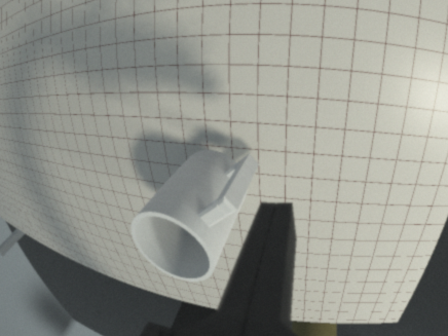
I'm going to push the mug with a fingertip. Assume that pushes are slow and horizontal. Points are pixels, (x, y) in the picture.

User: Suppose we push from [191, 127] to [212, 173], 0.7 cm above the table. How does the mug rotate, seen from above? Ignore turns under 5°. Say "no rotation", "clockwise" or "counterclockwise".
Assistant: no rotation

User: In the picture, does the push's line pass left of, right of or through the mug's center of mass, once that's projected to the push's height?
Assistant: Through it

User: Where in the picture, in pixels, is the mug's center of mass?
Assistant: [202, 203]
